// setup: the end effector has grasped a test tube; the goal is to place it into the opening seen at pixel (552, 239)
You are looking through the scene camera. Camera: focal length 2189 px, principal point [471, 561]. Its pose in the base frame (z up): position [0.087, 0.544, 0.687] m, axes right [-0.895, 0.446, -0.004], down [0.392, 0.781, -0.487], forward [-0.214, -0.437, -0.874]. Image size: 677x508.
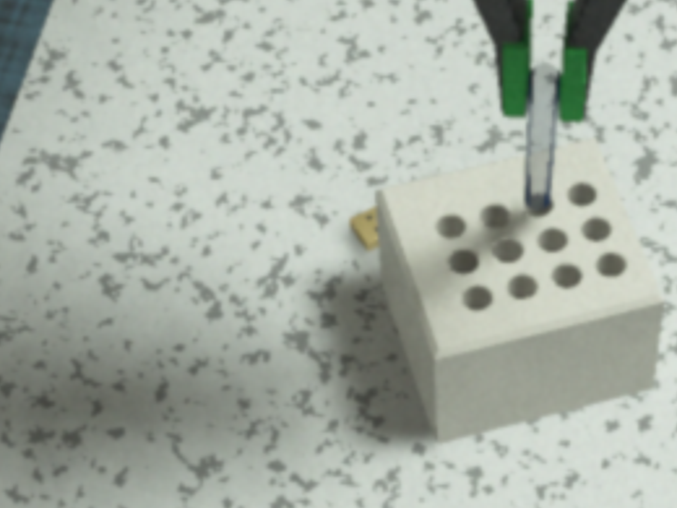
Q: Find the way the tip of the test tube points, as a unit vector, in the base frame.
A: [-0.17, -0.32, -0.93]
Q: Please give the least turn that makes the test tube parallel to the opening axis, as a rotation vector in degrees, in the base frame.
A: [19, -10, 0]
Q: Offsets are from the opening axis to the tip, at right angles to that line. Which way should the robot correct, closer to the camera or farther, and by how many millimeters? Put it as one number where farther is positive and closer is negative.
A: -7.9 mm
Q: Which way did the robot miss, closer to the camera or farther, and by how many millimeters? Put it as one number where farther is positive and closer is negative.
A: +7.9 mm
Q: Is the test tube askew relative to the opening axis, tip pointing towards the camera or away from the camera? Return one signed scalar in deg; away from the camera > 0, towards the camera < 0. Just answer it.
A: 21
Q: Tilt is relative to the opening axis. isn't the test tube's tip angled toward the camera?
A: no
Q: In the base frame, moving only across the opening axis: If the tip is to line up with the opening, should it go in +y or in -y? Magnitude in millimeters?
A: 9.2 mm +y
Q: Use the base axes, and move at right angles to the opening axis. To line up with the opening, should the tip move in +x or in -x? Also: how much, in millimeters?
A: 0.3 mm -x
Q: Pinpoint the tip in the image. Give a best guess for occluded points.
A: [537, 198]
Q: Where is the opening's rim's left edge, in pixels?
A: [536, 238]
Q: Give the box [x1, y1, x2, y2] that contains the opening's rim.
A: [536, 227, 567, 251]
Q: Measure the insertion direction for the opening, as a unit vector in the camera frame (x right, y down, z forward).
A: [0.00, 0.49, 0.87]
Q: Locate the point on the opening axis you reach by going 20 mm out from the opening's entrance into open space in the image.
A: [554, 196]
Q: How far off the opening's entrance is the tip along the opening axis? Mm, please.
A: 8.9 mm
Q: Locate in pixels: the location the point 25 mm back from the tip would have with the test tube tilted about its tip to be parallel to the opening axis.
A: [539, 141]
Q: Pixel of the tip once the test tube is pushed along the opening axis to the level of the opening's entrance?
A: [536, 217]
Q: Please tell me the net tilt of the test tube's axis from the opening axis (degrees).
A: 21
